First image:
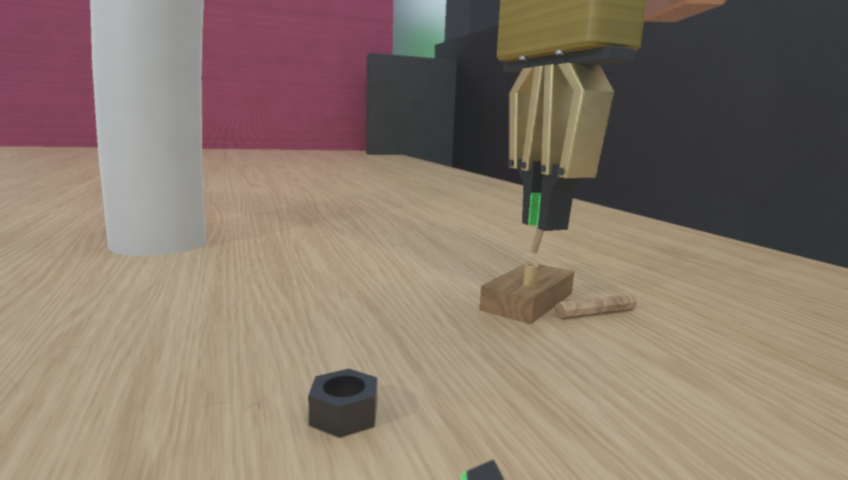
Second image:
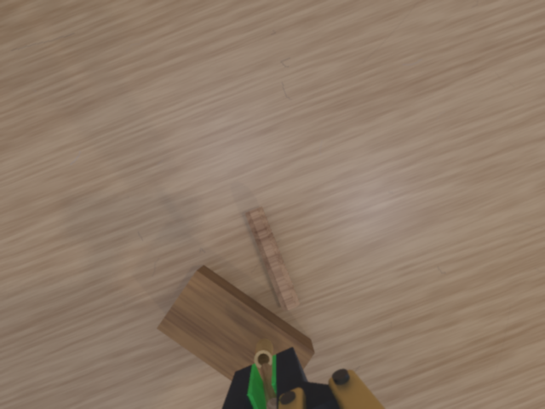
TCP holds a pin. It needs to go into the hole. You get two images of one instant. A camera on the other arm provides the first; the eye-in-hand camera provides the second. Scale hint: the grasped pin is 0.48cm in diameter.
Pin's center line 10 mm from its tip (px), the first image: (538, 237)
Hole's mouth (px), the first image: (531, 264)
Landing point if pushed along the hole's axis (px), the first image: (532, 265)
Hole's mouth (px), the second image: (263, 359)
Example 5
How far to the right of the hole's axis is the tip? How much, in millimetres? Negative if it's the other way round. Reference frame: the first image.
0.5
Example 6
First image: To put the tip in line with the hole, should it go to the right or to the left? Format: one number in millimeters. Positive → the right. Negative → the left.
-0.5
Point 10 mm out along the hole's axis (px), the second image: (262, 370)
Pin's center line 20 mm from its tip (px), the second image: (269, 385)
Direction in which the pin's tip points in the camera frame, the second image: [-0.09, 0.21, 0.97]
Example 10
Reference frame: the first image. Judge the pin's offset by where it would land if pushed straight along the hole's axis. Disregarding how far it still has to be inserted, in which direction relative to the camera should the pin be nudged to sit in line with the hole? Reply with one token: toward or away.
away
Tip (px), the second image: (265, 369)
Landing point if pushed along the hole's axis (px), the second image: (266, 359)
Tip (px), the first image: (533, 251)
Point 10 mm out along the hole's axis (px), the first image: (533, 249)
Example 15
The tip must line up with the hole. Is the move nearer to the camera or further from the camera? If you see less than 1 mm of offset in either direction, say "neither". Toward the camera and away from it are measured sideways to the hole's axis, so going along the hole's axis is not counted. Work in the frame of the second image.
neither
